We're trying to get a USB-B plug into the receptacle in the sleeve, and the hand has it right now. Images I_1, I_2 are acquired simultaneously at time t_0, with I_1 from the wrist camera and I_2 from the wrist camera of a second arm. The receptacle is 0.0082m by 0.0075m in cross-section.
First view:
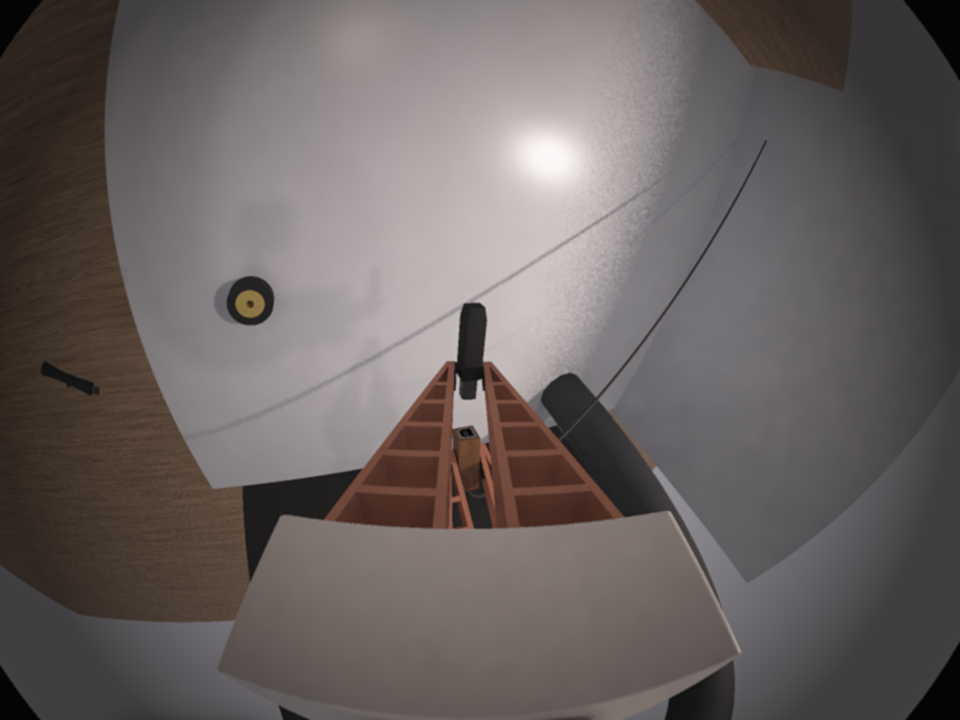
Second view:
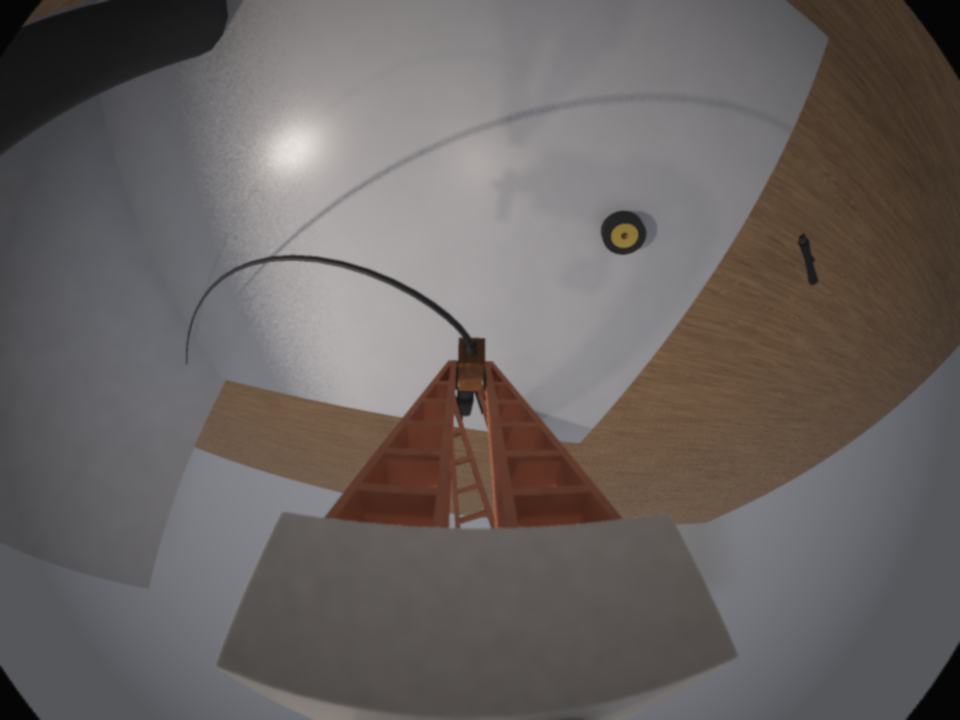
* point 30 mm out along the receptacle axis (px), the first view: (466, 385)

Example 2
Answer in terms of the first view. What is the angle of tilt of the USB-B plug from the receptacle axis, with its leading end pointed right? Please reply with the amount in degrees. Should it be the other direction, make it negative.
-3.4

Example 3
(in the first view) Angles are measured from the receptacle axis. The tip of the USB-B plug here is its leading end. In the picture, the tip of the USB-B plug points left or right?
left
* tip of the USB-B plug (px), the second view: (466, 386)
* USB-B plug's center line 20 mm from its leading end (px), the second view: (465, 397)

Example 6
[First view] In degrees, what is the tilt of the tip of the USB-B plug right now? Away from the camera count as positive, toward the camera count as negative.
+2.3°

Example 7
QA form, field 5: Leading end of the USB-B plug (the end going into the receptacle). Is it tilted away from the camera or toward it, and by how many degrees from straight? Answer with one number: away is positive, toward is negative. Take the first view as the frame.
2.3°
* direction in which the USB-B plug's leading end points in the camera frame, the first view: [-0.08, 0.89, 0.45]
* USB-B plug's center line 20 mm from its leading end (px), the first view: (469, 362)

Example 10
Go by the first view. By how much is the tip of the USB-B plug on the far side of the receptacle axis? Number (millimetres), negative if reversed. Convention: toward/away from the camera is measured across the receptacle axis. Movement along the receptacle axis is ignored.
3.5

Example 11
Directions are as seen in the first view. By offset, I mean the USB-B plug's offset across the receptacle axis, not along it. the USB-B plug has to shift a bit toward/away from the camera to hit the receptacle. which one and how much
toward, 3.5 mm
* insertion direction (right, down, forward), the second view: [0.03, -0.38, -0.92]
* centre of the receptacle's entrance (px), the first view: (466, 432)

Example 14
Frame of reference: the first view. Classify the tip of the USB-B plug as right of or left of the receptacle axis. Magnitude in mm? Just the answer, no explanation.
0.2 mm right
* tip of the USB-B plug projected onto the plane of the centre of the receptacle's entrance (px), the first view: (466, 429)
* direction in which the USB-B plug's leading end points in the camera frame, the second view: [0.07, -0.43, -0.90]
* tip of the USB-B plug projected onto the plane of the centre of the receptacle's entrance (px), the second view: (467, 374)
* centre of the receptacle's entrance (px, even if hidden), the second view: (469, 379)
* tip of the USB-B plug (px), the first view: (466, 396)

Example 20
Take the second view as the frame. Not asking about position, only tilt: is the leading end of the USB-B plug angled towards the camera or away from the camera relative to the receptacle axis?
away
